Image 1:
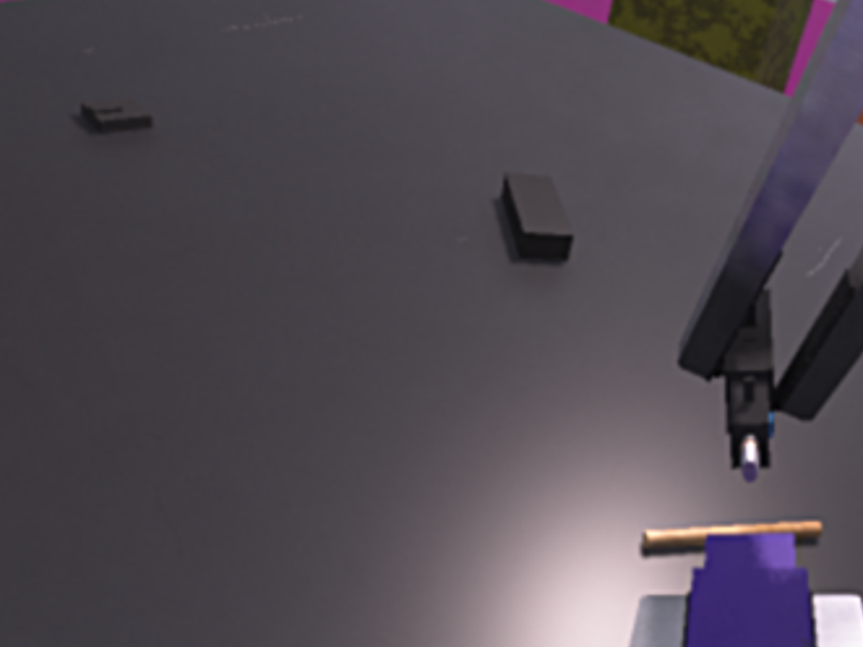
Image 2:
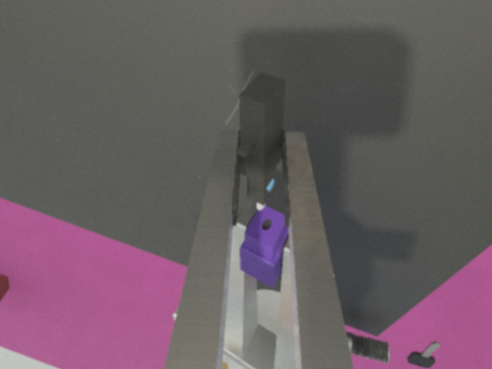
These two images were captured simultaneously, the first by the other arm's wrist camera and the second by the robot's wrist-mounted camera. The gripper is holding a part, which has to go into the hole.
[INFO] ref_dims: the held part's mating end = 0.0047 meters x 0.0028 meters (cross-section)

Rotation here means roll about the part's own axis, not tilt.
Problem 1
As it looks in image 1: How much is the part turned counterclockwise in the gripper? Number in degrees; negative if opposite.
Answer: 28
